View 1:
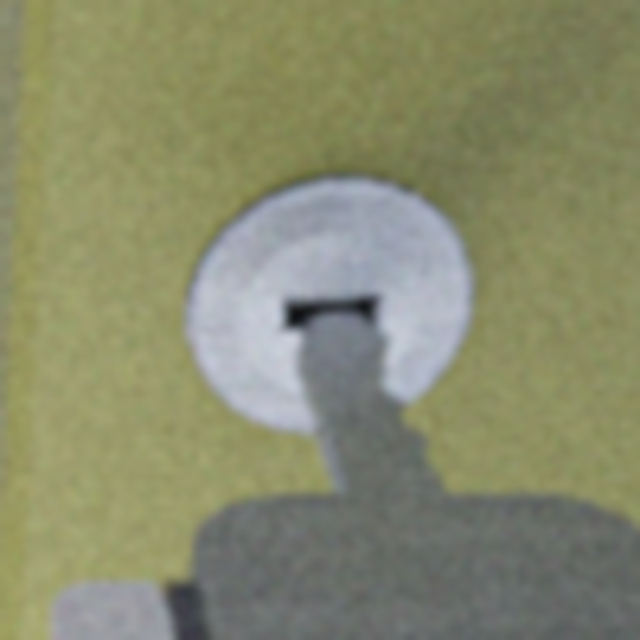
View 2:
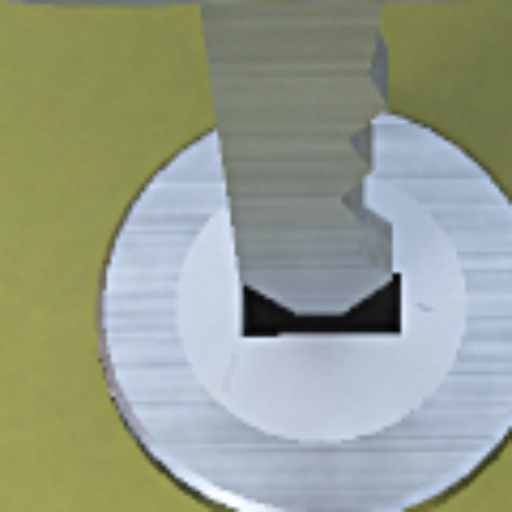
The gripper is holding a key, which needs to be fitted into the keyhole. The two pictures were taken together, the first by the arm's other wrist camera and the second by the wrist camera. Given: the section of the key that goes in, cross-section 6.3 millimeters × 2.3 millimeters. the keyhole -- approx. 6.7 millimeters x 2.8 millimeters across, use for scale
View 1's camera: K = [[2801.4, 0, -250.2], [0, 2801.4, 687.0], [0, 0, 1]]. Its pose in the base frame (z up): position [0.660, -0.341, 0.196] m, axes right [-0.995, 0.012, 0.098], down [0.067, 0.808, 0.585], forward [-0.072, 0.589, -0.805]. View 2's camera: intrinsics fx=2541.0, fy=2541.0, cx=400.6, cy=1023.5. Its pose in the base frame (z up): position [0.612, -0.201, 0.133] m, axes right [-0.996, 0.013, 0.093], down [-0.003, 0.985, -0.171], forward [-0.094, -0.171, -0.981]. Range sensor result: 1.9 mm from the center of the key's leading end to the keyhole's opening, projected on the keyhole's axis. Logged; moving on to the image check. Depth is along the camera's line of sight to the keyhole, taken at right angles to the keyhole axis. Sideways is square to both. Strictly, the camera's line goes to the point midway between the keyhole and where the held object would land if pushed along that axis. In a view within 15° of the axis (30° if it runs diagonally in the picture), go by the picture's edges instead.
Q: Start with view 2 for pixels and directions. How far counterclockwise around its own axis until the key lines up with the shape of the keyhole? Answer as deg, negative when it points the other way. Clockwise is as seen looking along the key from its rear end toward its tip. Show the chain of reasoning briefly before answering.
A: Across its tip, its midline runs from [297, 287] to [342, 286]
Matched to the keyhole, that would run from [297, 287] to [342, 286]
So it's rolled about 0°
Final answer: 0
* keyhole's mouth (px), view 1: [331, 314]
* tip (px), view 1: [335, 329]
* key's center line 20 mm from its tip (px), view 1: [390, 486]
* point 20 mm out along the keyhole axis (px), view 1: [386, 469]
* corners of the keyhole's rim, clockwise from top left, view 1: [283, 296], [383, 295], [378, 331], [279, 333]
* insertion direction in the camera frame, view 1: [0.00, -0.59, 0.81]
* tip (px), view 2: [319, 286]
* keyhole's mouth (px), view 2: [321, 304]
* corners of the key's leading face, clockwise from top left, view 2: [296, 260], [342, 260], [342, 312], [297, 313]
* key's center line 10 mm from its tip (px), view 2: [310, 164]
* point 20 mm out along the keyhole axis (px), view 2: [302, 43]
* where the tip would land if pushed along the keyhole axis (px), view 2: [321, 307]
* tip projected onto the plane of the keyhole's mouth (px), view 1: [330, 315]
